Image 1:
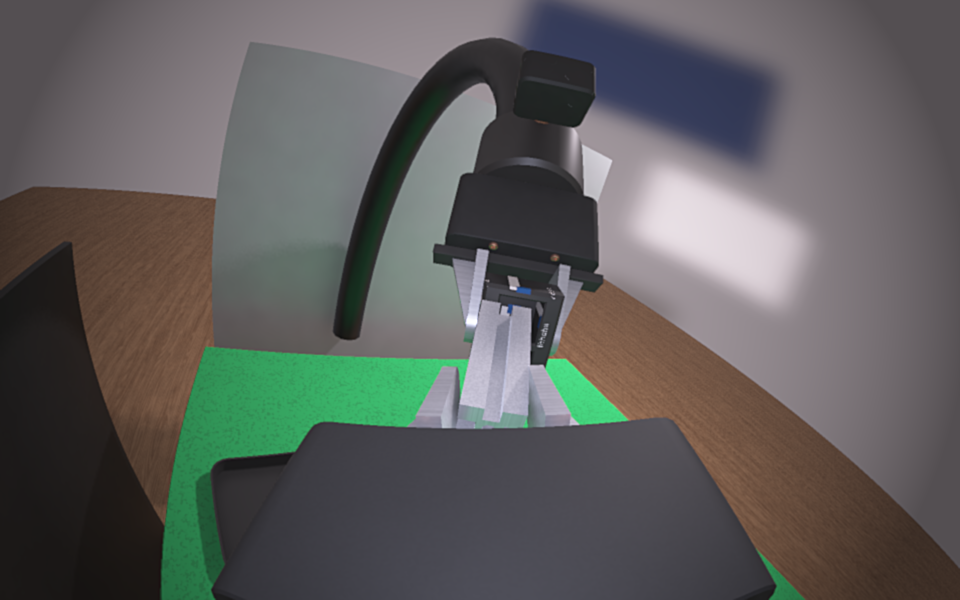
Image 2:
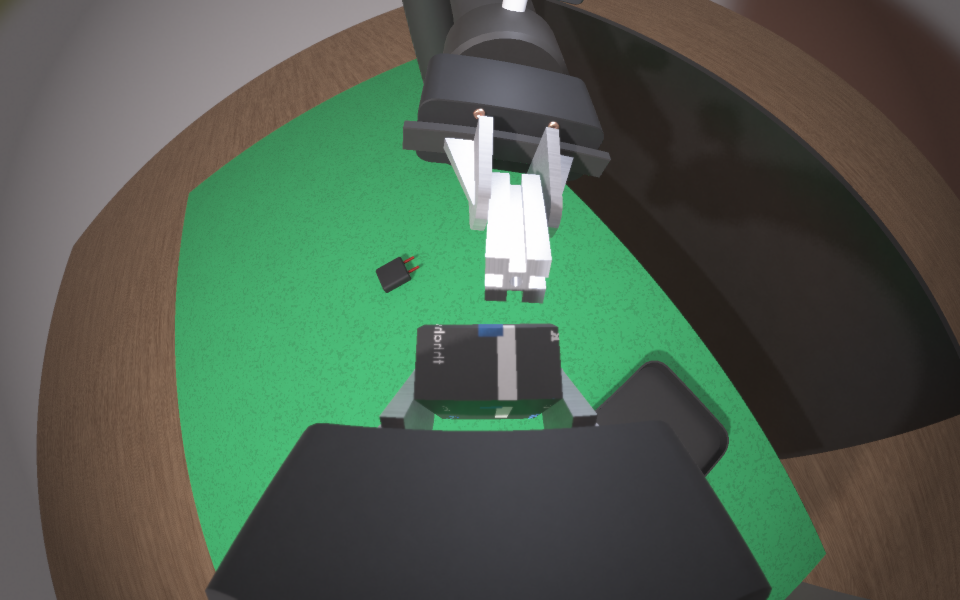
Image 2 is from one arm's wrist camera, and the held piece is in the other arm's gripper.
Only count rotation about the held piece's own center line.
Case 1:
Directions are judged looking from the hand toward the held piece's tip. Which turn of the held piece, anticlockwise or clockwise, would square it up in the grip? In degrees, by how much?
9 degrees anticlockwise

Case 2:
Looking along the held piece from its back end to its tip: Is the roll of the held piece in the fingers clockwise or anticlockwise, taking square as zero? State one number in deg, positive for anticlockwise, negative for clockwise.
-9

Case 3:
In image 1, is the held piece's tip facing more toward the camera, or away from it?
away

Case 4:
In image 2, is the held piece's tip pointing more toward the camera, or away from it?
toward
